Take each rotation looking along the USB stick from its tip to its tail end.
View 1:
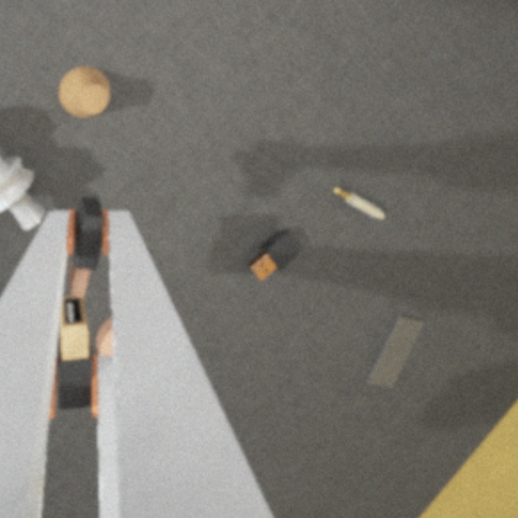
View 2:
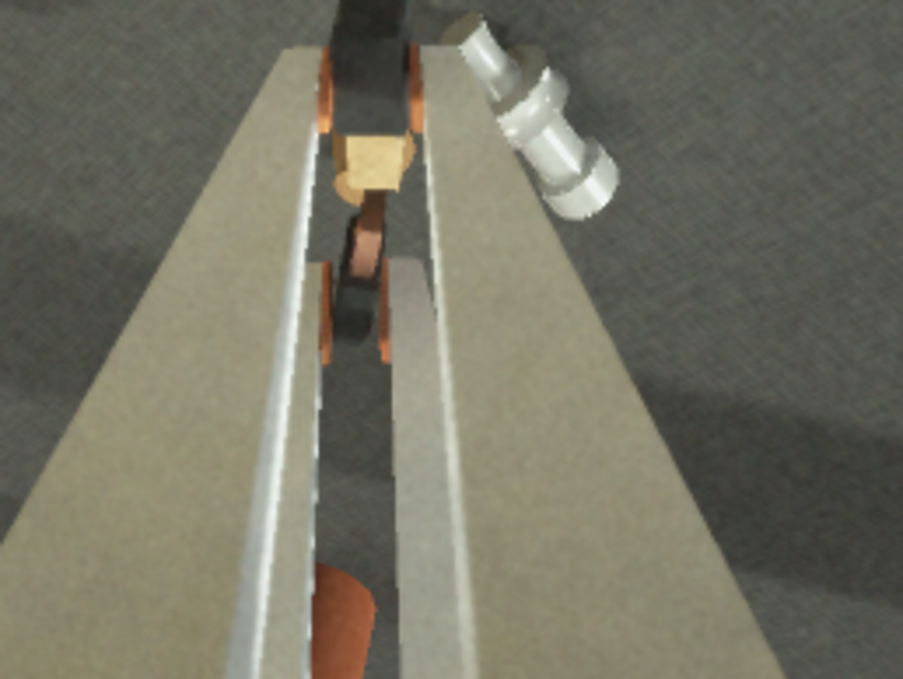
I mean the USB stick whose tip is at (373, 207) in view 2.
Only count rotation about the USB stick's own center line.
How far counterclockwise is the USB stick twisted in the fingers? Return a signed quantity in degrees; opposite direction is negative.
-6.9
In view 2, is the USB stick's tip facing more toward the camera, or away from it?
Toward
